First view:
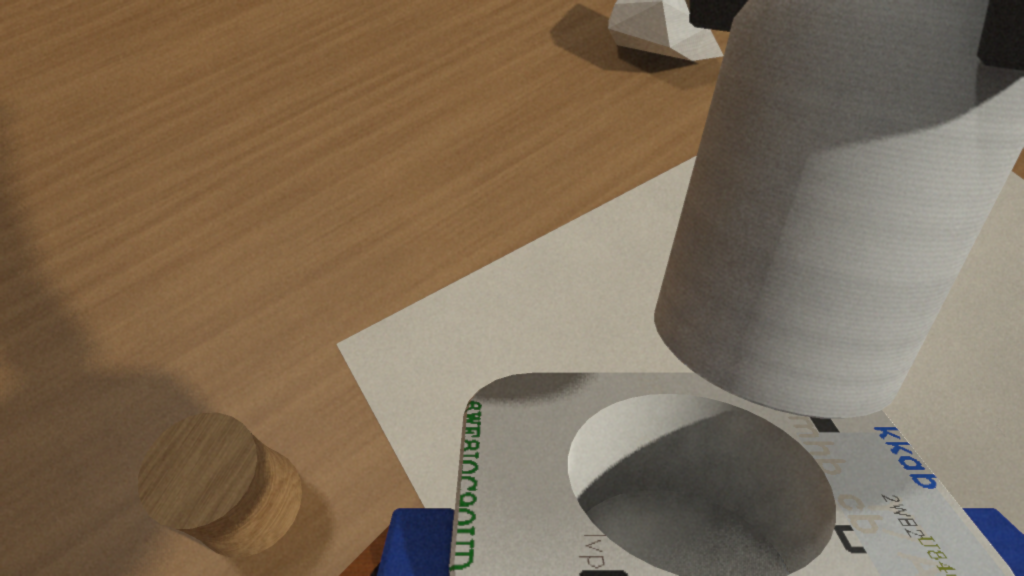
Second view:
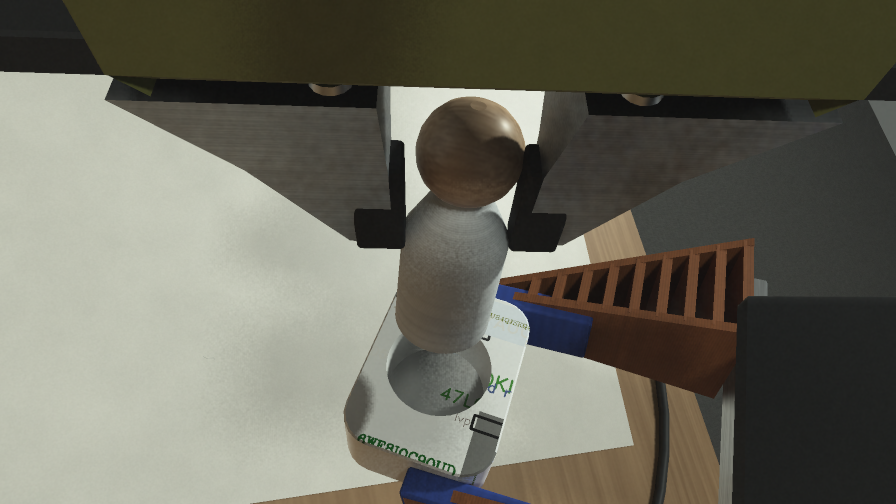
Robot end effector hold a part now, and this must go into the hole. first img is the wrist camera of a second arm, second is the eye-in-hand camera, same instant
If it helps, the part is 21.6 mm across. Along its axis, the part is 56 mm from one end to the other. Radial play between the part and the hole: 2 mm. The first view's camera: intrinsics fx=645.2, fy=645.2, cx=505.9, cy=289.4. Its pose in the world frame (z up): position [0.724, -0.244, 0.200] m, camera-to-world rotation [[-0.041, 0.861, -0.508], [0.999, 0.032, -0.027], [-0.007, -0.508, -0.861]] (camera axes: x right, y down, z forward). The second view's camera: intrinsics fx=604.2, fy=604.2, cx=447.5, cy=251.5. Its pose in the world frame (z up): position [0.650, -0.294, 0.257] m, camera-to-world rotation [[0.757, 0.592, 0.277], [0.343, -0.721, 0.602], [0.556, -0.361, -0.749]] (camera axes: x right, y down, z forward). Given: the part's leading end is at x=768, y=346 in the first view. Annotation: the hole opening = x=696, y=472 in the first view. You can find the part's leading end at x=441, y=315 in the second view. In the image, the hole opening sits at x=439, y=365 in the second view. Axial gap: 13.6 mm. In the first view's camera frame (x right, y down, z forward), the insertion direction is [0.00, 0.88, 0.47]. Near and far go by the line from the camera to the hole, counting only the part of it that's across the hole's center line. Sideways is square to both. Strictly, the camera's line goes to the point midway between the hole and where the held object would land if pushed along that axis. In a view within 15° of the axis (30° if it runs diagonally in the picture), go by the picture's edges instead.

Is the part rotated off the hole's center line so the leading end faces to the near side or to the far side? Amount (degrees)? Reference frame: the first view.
near side, 2.9°
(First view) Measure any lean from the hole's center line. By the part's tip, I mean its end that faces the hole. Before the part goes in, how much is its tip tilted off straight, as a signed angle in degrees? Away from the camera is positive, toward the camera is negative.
-2.9°
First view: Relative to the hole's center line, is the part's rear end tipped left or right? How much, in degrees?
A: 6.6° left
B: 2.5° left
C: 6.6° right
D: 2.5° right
C
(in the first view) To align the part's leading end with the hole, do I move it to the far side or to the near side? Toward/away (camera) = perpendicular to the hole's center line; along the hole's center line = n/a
near side
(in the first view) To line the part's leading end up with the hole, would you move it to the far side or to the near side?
near side
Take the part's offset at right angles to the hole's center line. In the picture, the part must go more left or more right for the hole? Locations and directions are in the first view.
More left
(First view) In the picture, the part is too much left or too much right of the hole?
Too much right
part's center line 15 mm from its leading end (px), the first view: x=826, y=193
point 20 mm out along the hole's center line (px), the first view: x=728, y=297
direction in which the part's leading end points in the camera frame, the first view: [-0.12, 0.87, 0.47]
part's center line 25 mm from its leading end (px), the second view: x=455, y=239
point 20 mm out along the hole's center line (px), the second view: x=445, y=323
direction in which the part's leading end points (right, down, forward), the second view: [-0.12, 0.69, 0.71]
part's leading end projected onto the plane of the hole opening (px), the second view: x=438, y=344
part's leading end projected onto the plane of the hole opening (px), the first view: x=743, y=457
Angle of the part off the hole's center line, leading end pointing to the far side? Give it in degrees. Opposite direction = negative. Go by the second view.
-7.0
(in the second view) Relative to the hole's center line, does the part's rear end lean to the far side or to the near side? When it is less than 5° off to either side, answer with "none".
far side
